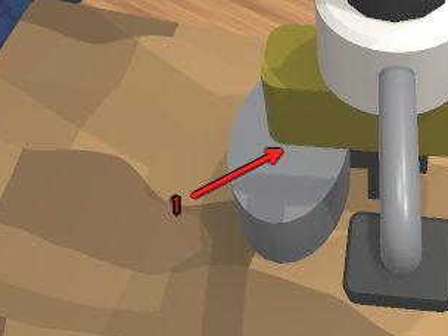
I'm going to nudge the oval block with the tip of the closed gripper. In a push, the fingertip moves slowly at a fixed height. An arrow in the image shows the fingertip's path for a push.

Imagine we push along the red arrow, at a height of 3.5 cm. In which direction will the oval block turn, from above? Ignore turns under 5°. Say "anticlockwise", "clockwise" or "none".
none
